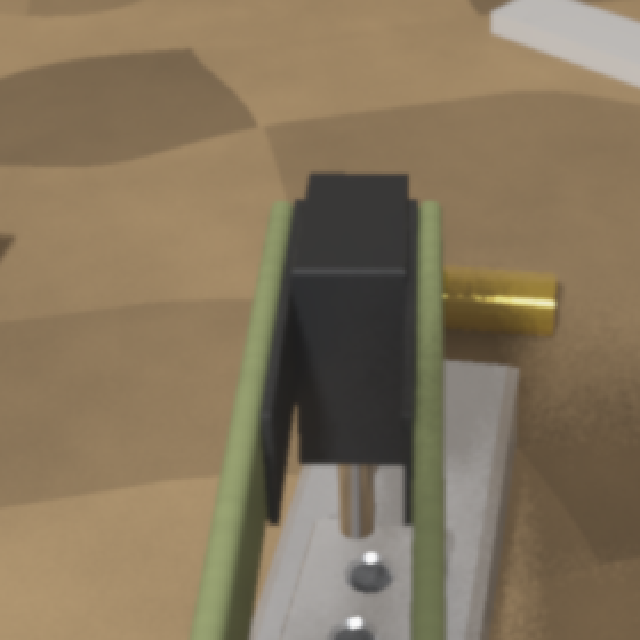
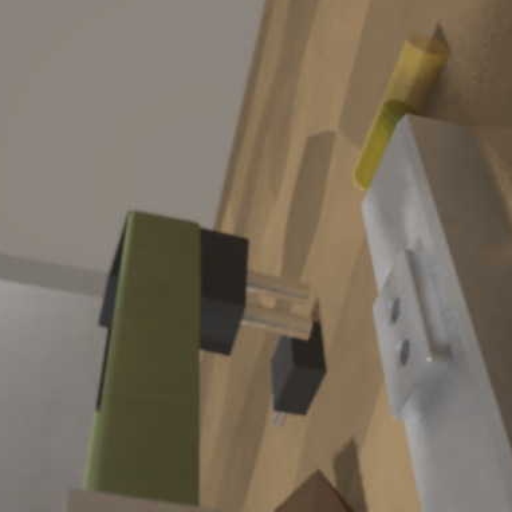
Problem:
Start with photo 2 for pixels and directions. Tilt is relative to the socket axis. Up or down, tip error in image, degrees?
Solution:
Down 3.0°
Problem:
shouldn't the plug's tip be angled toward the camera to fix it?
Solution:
no
